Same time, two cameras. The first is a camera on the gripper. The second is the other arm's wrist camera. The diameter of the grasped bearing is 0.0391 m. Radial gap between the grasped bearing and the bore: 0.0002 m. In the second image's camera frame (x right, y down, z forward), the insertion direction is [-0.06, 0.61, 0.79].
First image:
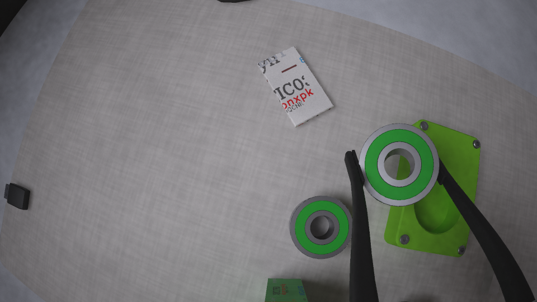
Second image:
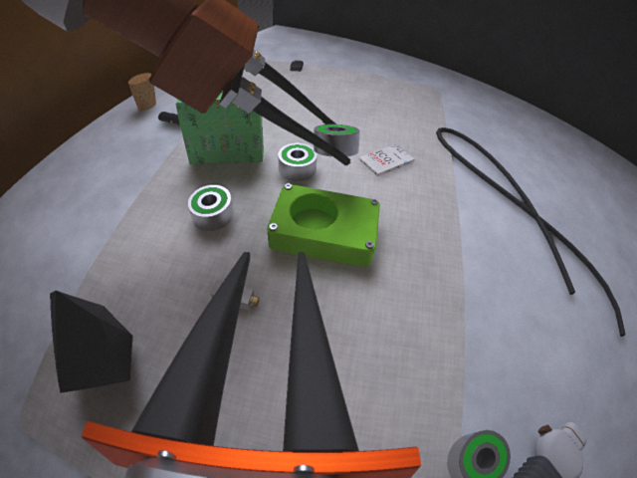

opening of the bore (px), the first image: (440, 203)
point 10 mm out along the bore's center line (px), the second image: (314, 202)
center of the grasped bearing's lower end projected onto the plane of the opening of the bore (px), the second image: (333, 175)
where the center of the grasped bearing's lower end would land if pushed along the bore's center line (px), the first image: (378, 174)
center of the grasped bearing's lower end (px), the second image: (336, 150)
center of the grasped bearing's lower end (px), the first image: (396, 168)
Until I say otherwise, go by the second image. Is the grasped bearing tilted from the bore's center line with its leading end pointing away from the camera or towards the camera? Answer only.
towards
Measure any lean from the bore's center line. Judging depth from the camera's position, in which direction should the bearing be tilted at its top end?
Toward the camera's position
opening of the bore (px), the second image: (314, 210)
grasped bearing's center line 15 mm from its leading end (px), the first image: (398, 165)
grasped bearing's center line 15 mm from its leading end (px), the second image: (336, 133)
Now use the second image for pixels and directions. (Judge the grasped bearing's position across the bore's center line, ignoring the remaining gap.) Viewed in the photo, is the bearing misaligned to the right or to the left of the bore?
Right
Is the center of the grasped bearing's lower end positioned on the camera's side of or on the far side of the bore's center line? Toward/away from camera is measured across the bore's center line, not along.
far side
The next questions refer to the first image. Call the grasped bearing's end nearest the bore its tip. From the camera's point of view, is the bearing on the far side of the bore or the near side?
The near side
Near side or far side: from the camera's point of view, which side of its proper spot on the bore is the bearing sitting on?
Near side
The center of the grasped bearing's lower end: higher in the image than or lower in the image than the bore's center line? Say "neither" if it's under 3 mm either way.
higher
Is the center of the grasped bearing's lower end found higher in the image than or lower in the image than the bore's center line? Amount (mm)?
higher, 24.5 mm
